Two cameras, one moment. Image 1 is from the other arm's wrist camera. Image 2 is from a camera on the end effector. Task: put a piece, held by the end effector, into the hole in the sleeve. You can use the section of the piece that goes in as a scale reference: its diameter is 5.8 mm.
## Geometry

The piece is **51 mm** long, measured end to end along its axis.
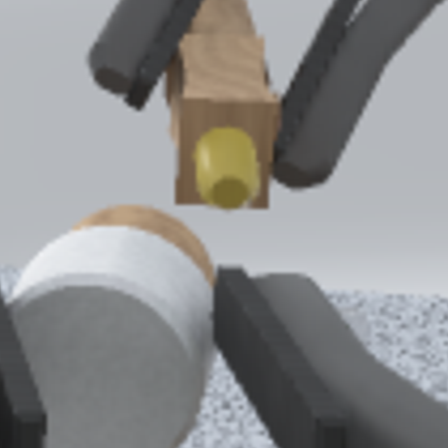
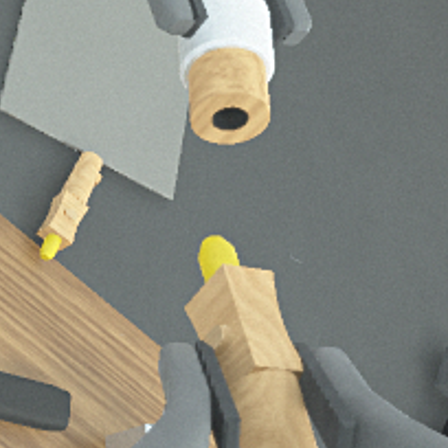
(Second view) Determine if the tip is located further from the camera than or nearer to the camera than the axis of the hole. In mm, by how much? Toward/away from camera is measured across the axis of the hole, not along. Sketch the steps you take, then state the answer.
The second view: tip at (212, 242), hole at (230, 119)
The first view: tip at (229, 193), hole at (133, 281)
Let g be the gap along the axis, d the offset away from the second view's camera, and s the offset to the right in the second view
s ≈ -4.2 mm
In the second view it looks 19.0 mm out along the axis: 0.77 g + 0.64 d + 0.01 s = 19.0
In the first view it looks 11.3 mm out along the axis: 0.34 g - 0.9 d + 0.28 s = 11.3
Solving: g = 27.6 mm, d = -3.4 mm
Final answer: nearer, 3.4 mm
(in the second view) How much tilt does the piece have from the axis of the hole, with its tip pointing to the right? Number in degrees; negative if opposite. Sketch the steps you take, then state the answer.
Tip at (212, 242)
30 mm back along its center line: (265, 405)
If it were straight, that would be at (222, 413)
The difference has a component of 42.9 px to the right
At about 7.08 px/mm, that's 42.9 / 7.08 = 6.1 mm
Its tail end leans asin(6.1 / 30) = 12° that way, so its tip points to the left
Final answer: -12
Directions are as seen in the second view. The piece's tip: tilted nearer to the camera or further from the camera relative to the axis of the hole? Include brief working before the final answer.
If it were straight, the piece would be seen about 56° from end-on
It's seen about 55° from end-on
Its tail end leans 56 - 55 = 1° nearer to the camera, so its tip points further from the camera
Final answer: further
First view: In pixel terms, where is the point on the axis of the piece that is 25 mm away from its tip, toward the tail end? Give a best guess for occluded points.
(217, 94)
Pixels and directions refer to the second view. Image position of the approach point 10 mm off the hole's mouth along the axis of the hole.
(233, 165)
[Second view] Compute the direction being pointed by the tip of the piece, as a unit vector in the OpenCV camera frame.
[-0.14, -0.81, 0.57]
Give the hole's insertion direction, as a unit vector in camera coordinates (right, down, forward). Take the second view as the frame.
[0.05, -0.85, 0.52]
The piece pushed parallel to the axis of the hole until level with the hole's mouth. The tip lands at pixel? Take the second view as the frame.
(204, 108)
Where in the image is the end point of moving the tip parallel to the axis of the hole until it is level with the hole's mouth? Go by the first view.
(199, 283)
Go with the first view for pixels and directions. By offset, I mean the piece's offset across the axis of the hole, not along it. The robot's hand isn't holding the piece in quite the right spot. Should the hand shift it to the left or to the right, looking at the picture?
It should shift it to the left.
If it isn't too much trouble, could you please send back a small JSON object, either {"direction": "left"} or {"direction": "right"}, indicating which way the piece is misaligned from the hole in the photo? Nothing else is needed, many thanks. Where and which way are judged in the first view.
{"direction": "right"}
